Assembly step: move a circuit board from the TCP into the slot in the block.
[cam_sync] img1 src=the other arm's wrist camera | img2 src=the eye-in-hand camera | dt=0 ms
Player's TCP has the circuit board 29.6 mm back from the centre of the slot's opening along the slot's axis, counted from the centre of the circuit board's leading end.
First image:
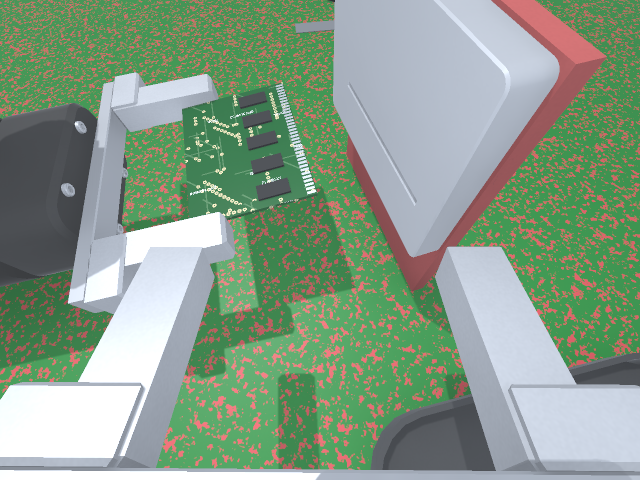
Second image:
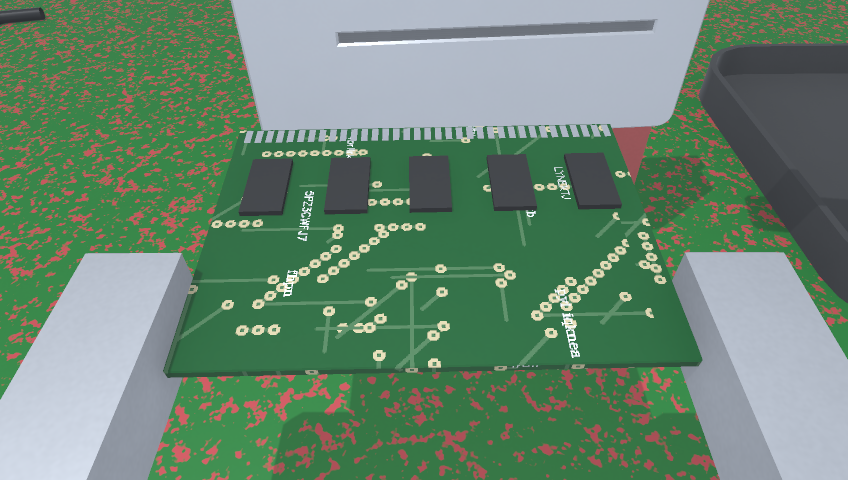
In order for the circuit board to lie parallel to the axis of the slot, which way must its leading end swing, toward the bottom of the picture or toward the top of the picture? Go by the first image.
down

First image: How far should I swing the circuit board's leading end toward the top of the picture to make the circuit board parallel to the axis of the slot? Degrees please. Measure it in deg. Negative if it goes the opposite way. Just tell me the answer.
-2

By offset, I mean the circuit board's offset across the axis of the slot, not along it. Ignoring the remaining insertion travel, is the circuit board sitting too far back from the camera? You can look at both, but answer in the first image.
Yes.

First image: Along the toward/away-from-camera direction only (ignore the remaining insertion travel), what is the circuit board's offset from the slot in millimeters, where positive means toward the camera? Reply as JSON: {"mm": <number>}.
{"mm": -17.5}

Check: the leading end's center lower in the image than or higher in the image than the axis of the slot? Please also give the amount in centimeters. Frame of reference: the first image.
higher, 0.87 cm

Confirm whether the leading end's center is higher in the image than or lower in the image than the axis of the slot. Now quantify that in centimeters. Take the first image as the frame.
higher, 0.87 cm

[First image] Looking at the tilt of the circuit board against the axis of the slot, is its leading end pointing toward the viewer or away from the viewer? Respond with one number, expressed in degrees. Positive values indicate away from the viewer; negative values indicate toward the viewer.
-6

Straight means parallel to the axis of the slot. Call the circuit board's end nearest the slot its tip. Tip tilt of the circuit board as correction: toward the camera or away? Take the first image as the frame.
As correction, the tip should be tilted 6° away from the camera.
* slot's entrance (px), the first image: x=377, y=135
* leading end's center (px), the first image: x=298, y=132
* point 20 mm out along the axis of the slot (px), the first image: x=331, y=146
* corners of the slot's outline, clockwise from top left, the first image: x=348, y=81, x=415, y=198, x=413, y=202, x=348, y=86
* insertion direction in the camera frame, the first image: [0.95, -0.27, 0.12]
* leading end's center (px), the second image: x=425, y=130
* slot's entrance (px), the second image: x=498, y=32
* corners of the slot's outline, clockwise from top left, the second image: x=341, y=34, x=652, y=21, x=649, y=31, x=342, y=44
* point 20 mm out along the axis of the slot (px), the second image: x=514, y=73
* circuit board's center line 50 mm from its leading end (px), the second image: x=433, y=356
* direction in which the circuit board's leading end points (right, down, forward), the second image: [-0.02, -0.74, 0.67]
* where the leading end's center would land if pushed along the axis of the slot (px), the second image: x=416, y=61
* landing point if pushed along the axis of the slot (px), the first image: x=360, y=117

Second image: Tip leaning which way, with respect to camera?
Toward the camera.

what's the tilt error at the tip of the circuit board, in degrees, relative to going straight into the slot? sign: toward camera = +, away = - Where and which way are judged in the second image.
+4°
